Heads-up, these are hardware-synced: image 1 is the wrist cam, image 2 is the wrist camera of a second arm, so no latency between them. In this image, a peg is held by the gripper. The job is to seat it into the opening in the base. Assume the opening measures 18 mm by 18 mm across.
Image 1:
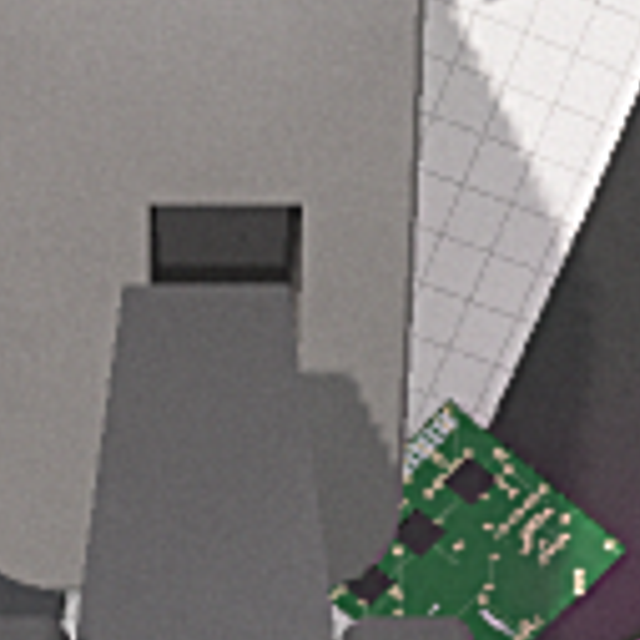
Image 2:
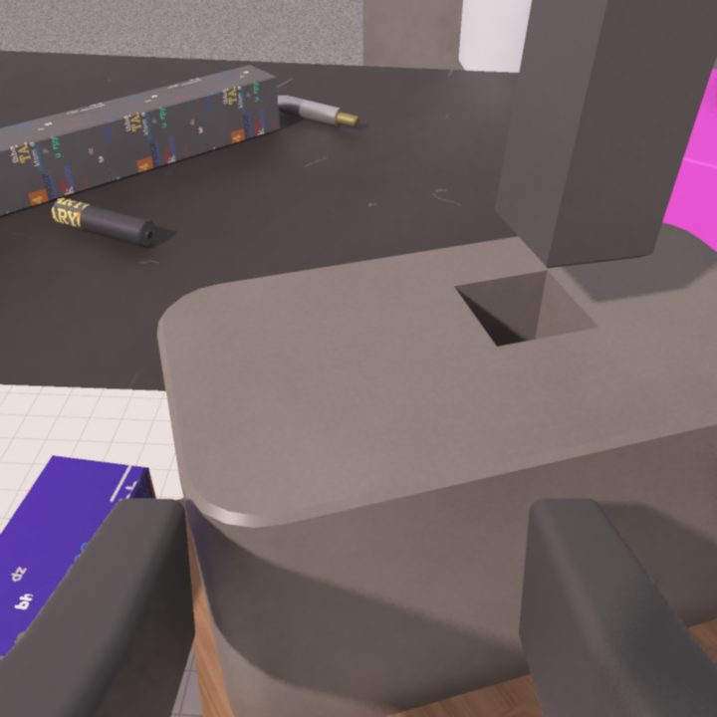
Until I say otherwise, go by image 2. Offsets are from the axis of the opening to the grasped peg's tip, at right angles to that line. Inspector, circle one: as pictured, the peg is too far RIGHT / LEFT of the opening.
Right
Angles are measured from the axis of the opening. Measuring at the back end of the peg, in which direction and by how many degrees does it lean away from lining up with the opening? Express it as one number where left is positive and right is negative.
-3°
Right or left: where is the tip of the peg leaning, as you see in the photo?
left
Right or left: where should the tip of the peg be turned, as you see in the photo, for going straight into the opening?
right
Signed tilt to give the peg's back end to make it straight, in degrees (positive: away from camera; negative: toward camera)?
-2°
